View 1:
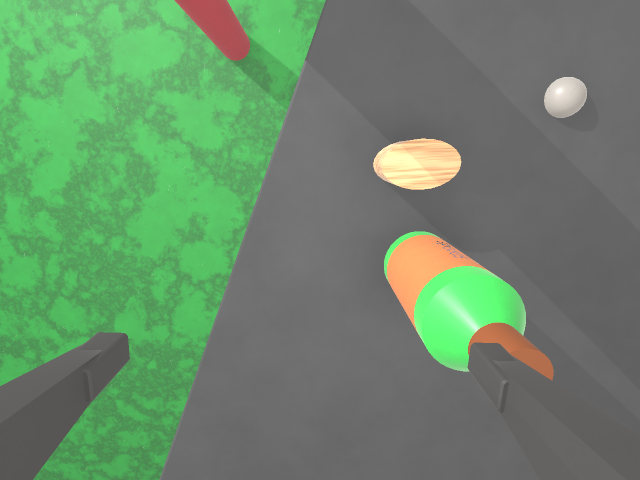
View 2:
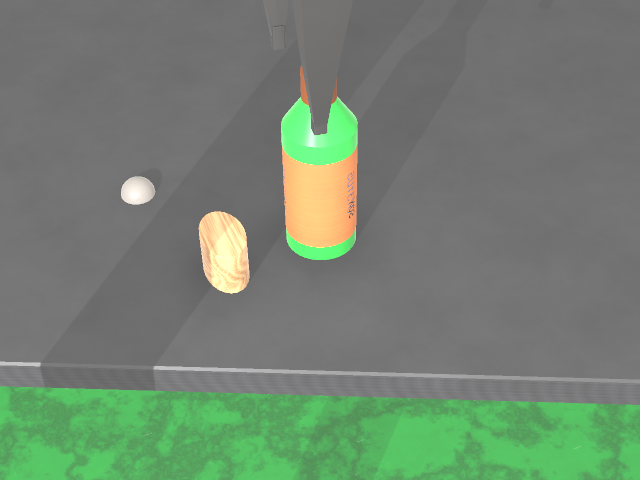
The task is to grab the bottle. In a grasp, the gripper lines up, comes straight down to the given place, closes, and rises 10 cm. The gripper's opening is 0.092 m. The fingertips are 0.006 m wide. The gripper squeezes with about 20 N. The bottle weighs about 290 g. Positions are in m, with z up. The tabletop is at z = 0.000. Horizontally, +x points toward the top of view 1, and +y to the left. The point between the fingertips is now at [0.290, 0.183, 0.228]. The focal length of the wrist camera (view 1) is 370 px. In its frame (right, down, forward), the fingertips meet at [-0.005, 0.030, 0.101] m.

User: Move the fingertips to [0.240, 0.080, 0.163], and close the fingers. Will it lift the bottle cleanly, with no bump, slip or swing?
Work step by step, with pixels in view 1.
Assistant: Open fingertips: [427, 371] and [617, 376]
Their height above the table: 0.163 m
Way in: clear.
The fingers overlap it by 0.009 m from their tips.
Width at the pads: 0.027 m
Once gripped, the pads press on it about 10° from head-on.
Weight: about 290 g
Center of mass: [444, 293], 0.005 m horizontally from the middle of where it's gripped
The pads can hold that.
Answer: Yes
